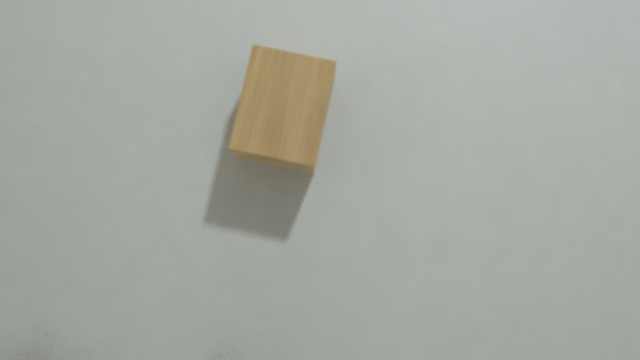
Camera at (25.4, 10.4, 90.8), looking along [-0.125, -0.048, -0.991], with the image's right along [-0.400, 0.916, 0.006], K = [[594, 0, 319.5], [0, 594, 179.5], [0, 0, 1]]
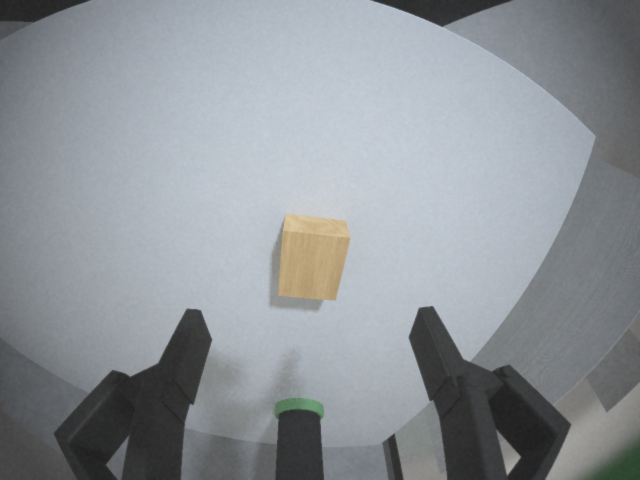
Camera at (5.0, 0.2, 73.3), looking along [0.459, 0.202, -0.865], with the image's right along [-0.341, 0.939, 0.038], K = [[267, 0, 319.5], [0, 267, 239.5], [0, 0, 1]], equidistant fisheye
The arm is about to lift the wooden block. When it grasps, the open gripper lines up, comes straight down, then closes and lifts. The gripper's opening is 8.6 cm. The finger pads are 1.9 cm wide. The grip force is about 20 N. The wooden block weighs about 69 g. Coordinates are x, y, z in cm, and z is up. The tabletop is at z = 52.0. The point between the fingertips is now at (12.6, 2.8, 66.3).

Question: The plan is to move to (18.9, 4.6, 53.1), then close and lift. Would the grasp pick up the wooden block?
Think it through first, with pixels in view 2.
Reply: Open fingertips: (259, 267) and (350, 267)
Their height above the table: 1.1 cm
Way in: clear.
The fingers overlap it by 2.1 cm from their tips.
Width at the pads: 5.6 cm
Once gripped, the pads press on it about 10° from head-on.
Weight: about 69 g
Center of mass: (311, 258), 1.3 cm horizontally from the middle of where it's gripped
The pads can hold that.
Answer: Yes.
